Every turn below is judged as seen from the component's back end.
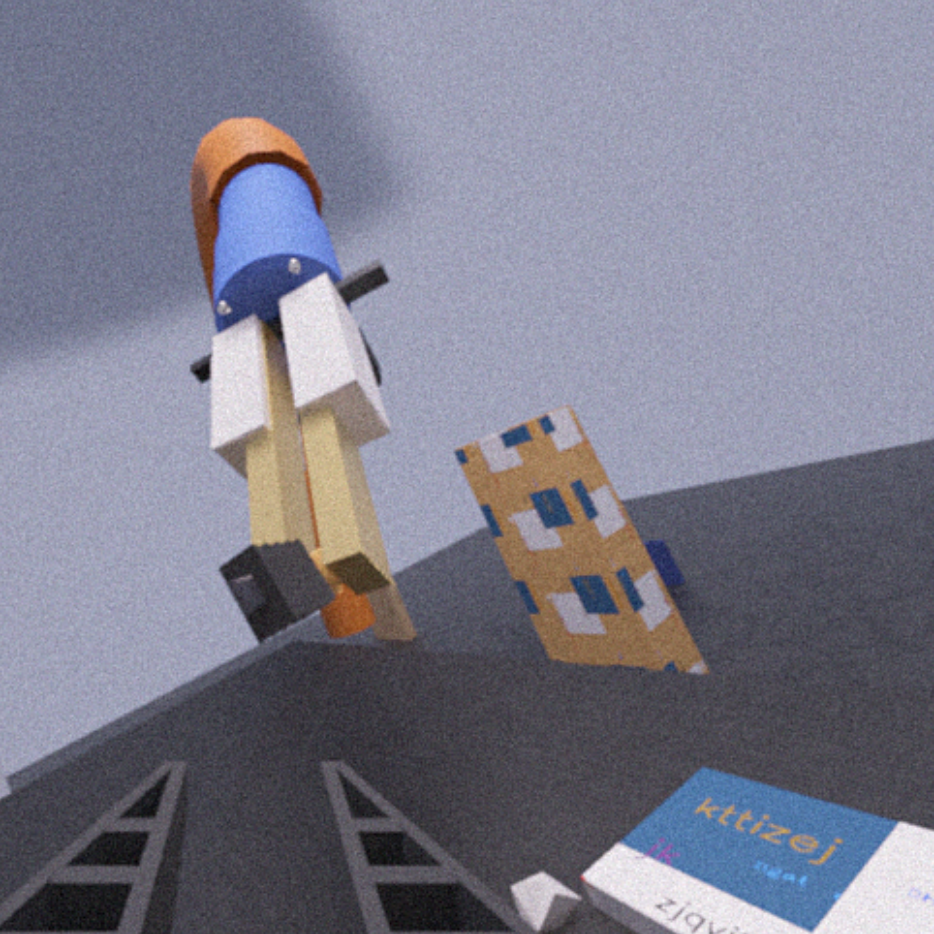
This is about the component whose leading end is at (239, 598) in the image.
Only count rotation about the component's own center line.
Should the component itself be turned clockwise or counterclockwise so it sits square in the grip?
Counterclockwise
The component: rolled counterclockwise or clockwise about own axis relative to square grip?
Clockwise
